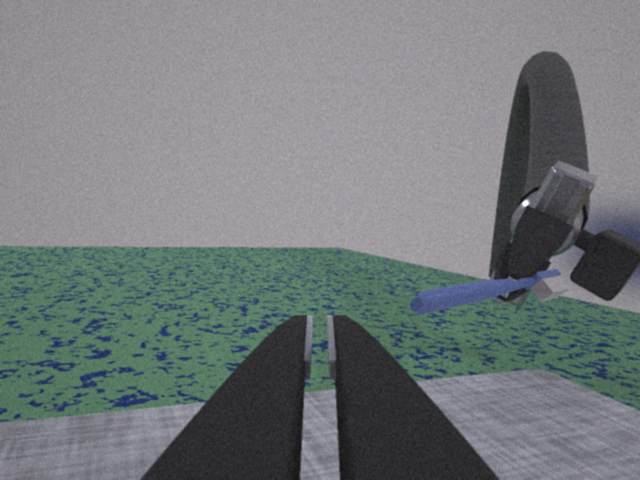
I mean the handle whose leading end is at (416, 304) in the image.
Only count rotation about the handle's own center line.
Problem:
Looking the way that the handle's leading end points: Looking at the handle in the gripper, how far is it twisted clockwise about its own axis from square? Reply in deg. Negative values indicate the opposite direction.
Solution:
-18
